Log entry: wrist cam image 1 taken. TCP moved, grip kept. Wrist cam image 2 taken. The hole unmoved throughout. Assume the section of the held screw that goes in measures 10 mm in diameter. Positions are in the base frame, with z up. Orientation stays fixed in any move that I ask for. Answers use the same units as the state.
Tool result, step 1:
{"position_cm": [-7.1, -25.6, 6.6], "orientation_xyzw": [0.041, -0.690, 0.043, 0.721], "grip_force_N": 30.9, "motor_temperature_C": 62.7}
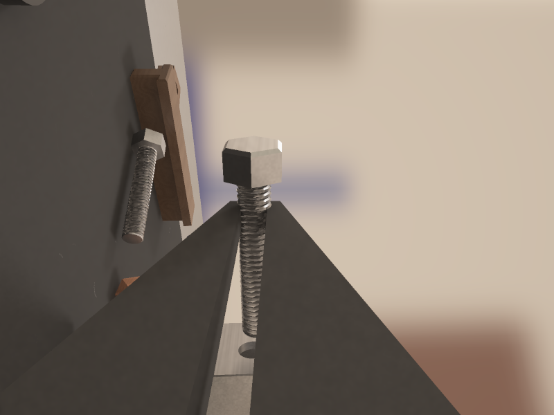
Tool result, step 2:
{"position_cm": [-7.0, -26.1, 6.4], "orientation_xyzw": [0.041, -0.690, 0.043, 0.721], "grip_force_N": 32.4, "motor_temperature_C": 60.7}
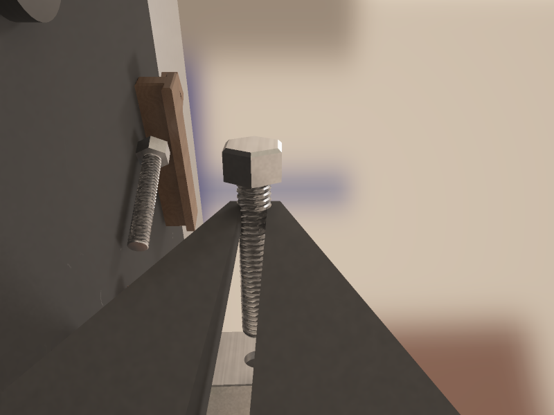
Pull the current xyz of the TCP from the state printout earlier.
[-7.0, -26.1, 6.4]
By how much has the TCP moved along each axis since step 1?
[0.1, -0.5, -0.2]
